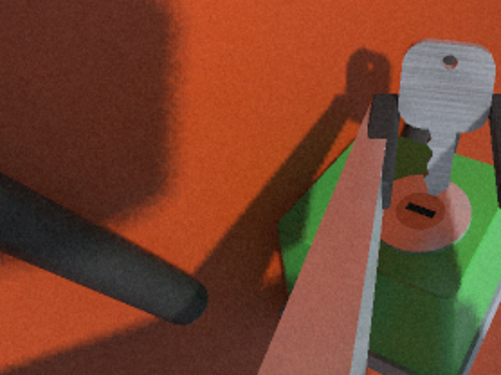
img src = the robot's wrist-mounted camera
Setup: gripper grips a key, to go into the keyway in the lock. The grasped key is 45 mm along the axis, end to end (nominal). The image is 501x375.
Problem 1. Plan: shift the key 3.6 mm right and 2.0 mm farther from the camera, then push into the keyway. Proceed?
No. That move goes the wrong way. Tilt the key's rear end 7.1° left and 10.7° closer to the camera, pivoting on its tip. Turn it 25.3° clockwise, as seen from its rear end. Shift the key 3.6 mm left and 2.0 mm farther from the camera. Then guide it straight in.
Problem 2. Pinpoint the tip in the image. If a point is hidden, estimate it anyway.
[432, 192]
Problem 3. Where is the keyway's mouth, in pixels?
[420, 210]
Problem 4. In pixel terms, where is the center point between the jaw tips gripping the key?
[444, 105]
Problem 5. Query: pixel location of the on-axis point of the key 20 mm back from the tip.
[441, 128]
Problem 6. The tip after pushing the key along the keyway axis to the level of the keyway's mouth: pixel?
[433, 215]
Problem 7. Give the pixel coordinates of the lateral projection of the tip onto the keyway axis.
[420, 188]
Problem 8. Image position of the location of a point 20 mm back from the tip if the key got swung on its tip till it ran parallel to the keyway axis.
[432, 135]
